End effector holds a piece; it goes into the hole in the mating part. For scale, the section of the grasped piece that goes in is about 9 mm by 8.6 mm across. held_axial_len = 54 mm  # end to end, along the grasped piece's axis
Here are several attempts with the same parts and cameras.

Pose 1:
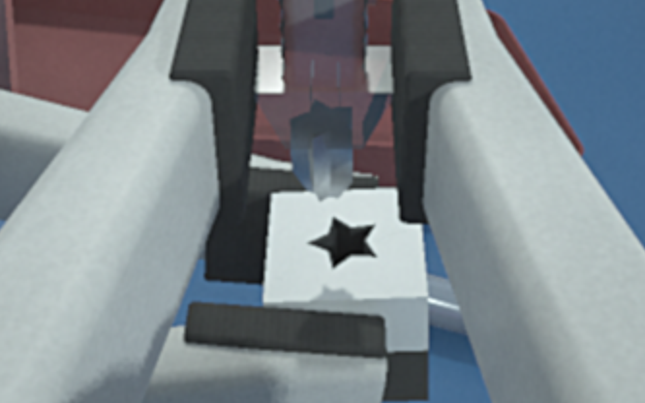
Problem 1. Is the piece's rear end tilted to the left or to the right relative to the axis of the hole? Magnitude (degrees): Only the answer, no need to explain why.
Right, 3°

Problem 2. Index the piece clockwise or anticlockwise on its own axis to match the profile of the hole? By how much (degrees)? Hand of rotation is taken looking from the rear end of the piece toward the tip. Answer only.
0°

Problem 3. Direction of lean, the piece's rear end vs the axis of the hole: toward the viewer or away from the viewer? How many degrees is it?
0°
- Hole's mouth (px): (345, 241)
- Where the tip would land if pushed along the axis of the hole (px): (329, 244)
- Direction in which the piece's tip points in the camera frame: [0.00, 0.83, 0.55]

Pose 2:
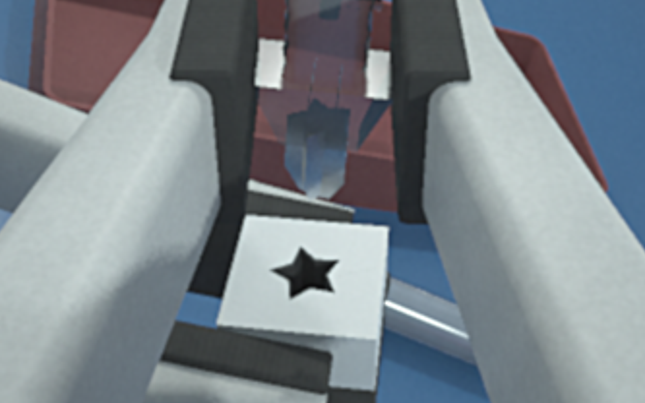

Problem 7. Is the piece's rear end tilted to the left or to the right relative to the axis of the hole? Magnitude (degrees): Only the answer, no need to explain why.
Right, 4°

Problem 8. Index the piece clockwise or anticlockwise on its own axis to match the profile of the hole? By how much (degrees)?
Clockwise, 2°

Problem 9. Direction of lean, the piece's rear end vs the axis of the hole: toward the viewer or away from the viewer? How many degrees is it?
Toward, 1°
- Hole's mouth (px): (306, 273)
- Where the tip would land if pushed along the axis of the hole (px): (317, 271)
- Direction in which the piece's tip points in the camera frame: [-0.06, 0.83, 0.56]

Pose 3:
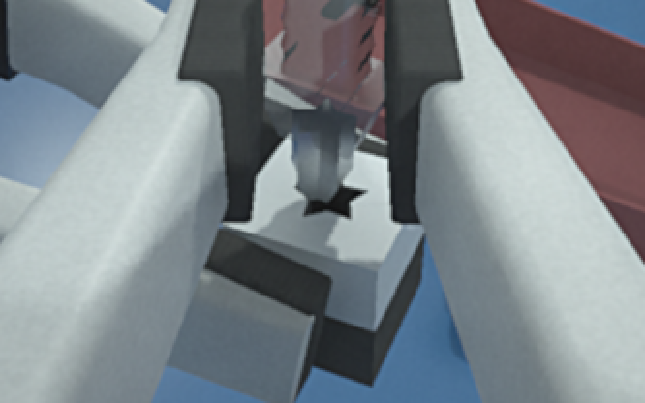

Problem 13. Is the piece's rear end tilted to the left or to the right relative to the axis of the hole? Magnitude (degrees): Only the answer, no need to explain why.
Right, 2°

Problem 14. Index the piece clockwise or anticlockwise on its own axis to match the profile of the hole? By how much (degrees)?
Anticlockwise, 3°

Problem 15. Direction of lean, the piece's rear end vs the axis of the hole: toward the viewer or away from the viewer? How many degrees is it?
Toward, 1°
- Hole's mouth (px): (329, 196)
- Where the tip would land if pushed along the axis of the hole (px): (319, 198)
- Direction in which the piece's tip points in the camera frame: [-0.05, 0.84, 0.55]

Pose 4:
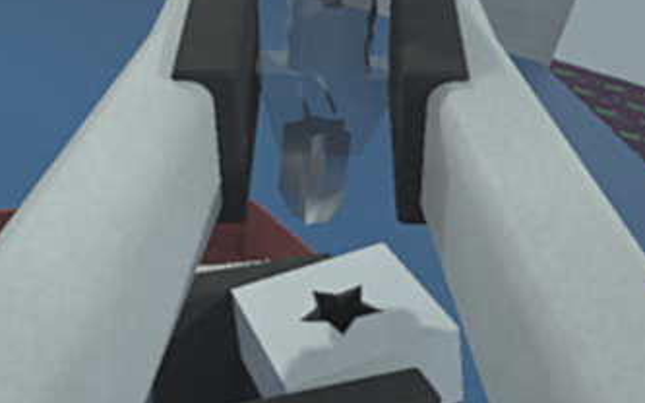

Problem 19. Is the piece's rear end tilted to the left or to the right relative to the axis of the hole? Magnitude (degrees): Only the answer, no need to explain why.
Right, 12°

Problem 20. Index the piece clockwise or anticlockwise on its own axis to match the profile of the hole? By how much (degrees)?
Anticlockwise, 14°

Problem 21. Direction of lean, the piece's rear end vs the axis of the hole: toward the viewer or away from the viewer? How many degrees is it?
Away, 5°
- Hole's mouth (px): (339, 308)
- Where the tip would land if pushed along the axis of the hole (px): (317, 279)
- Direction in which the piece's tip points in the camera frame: [-0.10, 0.96, 0.26]

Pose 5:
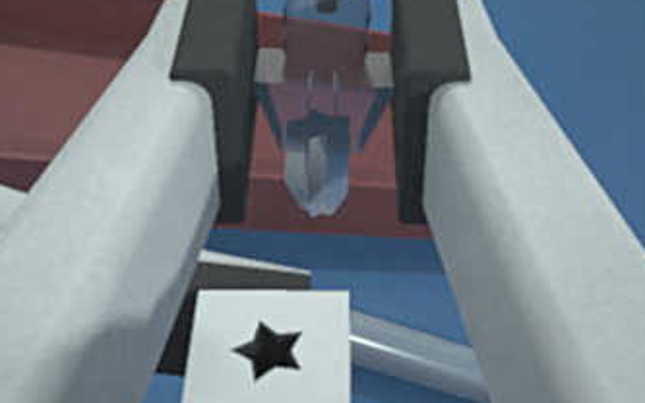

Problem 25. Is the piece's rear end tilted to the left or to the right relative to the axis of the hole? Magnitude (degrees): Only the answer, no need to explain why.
Right, 3°

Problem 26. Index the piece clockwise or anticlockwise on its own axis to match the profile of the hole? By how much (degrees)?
0°

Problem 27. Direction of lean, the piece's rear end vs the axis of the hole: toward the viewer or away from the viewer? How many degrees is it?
Away, 10°
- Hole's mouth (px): (269, 350)
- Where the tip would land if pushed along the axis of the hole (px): (319, 314)
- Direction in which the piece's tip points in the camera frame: [-0.05, 0.92, 0.40]
